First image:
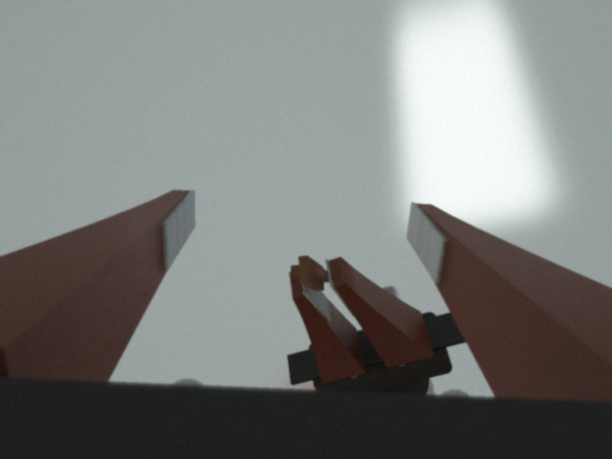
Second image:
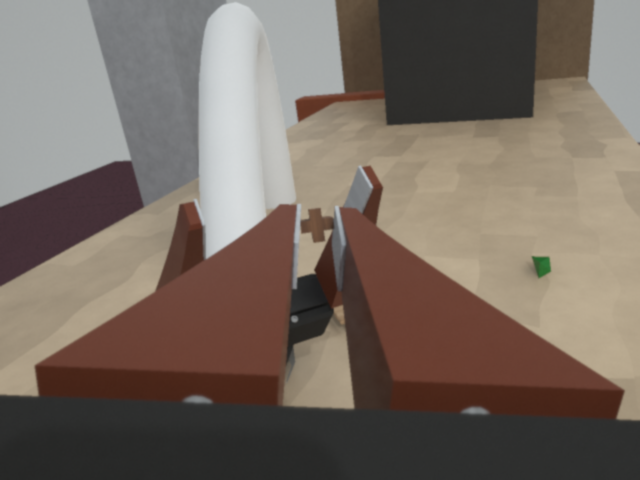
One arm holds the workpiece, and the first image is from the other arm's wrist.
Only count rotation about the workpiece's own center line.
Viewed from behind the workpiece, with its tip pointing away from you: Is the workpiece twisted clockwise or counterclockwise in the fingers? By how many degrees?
11° counterclockwise
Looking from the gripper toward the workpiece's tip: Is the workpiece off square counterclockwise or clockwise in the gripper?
counterclockwise
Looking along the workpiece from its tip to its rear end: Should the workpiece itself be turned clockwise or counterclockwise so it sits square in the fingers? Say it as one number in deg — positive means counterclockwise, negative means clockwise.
11
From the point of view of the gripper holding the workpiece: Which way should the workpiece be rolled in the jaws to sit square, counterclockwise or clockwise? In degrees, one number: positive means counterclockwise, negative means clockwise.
-11
